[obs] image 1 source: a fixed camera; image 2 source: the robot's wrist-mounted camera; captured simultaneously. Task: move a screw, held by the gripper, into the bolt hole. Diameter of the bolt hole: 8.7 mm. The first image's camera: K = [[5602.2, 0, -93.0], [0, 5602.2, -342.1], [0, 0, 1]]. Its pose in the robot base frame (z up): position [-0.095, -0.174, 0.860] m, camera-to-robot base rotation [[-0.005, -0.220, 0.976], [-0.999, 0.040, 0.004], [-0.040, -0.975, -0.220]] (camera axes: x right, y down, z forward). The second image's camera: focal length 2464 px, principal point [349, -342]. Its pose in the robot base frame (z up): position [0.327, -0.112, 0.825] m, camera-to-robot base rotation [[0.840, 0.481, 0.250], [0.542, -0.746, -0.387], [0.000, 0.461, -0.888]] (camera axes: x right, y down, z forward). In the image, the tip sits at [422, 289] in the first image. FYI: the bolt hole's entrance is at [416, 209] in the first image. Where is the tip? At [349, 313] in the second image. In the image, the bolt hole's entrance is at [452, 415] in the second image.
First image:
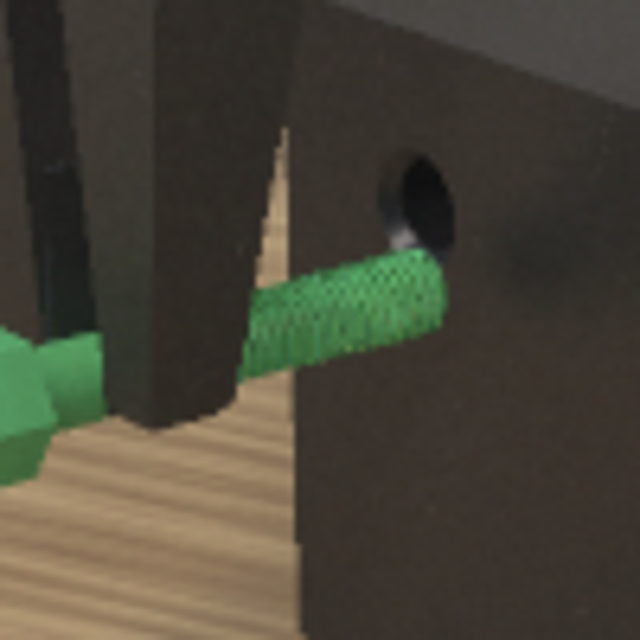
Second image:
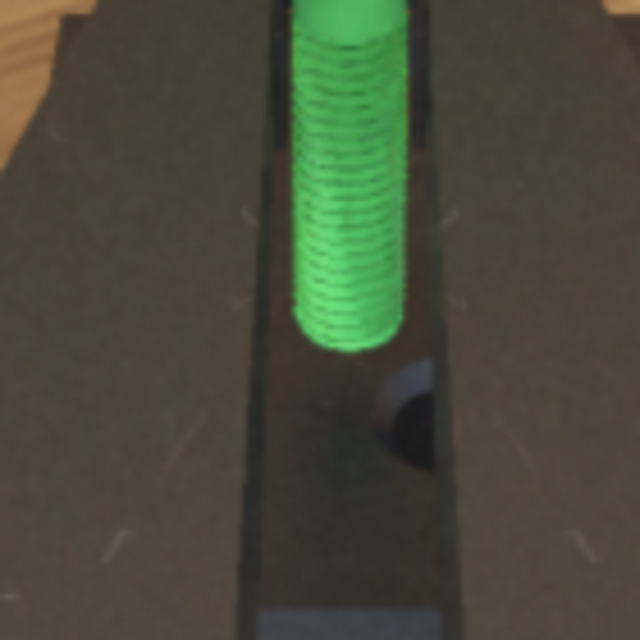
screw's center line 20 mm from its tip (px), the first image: [247, 336]
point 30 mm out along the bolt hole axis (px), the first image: [155, 277]
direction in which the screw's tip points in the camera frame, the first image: [0.84, -0.15, 0.53]
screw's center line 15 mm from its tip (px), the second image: [349, 149]
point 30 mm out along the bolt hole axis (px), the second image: [461, 78]
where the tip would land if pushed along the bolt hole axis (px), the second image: [349, 368]
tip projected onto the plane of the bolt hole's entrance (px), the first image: [467, 277]
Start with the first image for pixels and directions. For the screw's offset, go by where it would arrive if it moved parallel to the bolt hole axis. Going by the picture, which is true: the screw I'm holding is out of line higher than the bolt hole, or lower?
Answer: lower
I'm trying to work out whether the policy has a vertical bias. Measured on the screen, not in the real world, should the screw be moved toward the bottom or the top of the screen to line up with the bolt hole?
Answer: Top
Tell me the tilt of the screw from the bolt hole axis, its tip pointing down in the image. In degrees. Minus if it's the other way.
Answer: 0
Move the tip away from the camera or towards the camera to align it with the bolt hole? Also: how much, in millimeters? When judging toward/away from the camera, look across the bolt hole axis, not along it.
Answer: 5 mm away
